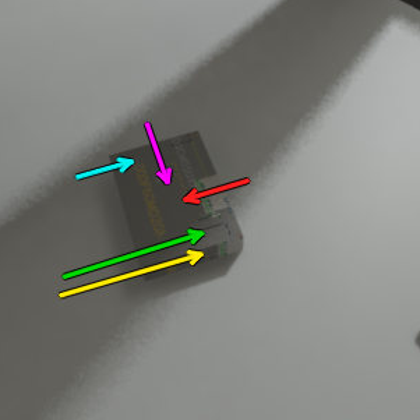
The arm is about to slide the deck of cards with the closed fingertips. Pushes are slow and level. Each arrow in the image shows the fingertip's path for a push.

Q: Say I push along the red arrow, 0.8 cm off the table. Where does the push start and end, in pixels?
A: From [247, 180] to [185, 199]

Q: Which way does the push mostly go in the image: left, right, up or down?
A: left

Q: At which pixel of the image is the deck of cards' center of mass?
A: [173, 200]

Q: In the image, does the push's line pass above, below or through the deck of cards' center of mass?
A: Through it

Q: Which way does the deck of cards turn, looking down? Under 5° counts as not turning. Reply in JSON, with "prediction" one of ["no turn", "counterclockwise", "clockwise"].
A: {"prediction": "no turn"}
